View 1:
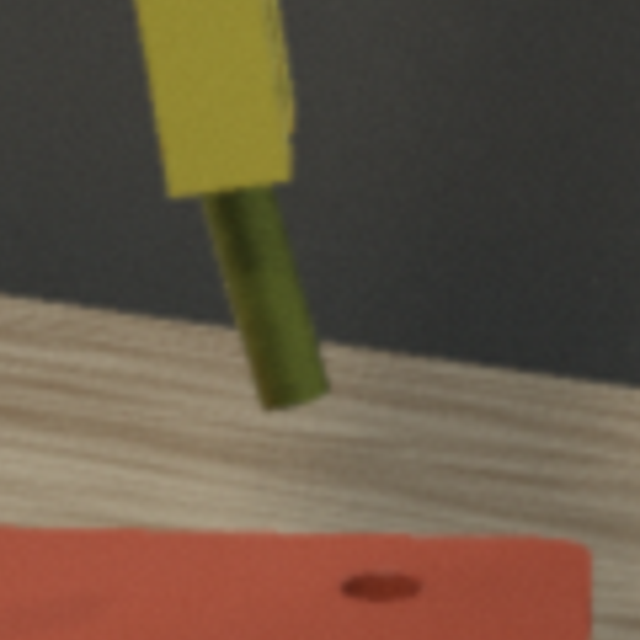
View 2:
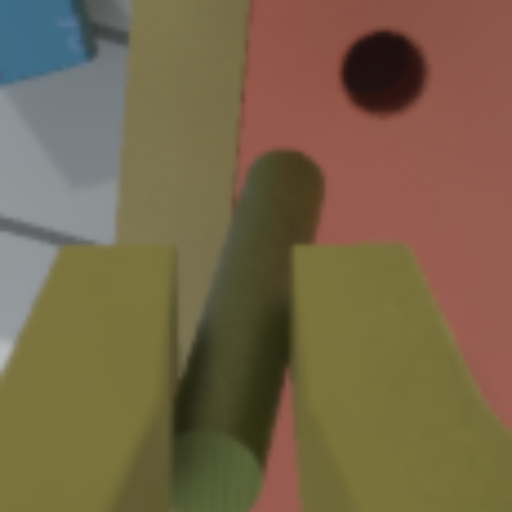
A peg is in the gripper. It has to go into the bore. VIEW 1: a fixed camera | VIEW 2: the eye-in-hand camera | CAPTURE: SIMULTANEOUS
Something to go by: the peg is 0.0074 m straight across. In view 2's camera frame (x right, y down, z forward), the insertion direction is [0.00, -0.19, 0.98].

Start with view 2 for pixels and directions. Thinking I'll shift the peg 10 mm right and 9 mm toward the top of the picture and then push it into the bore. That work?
Not yet. Swing the peg's back end 8° right and 15° toward the top of the picture, pivoting on its tip. Then make that move, and guide it straight in.
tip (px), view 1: (296, 400)
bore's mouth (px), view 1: (381, 584)
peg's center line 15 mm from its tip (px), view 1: (255, 258)
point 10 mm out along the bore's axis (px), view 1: (381, 489)
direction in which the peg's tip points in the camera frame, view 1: [0.26, 0.96, 0.12]
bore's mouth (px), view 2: (383, 73)
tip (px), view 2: (284, 186)
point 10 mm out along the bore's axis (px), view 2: (392, 84)
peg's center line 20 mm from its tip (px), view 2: (257, 290)
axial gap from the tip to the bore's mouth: 16 mm
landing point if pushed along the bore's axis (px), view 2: (280, 160)
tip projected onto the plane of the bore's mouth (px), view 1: (297, 547)
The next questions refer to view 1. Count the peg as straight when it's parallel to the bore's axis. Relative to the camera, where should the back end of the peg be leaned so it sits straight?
Toward the camera
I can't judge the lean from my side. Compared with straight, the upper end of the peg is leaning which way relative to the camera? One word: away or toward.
away
